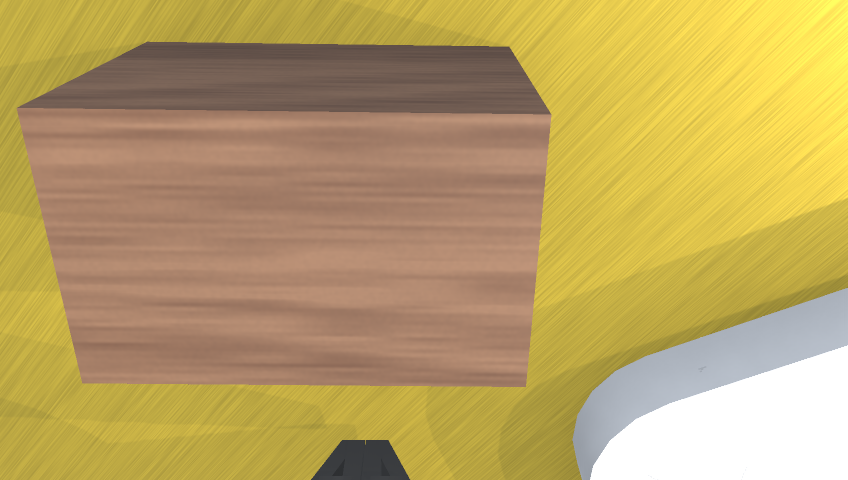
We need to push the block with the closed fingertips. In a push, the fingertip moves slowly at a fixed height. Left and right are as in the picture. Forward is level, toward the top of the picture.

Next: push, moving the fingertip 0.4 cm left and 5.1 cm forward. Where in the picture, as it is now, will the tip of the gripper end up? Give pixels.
[331, 220]

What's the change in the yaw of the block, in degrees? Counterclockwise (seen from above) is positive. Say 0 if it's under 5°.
0

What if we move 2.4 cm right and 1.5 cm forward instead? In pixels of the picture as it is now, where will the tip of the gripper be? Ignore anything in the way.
[486, 390]

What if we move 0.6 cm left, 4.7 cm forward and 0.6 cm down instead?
[325, 228]
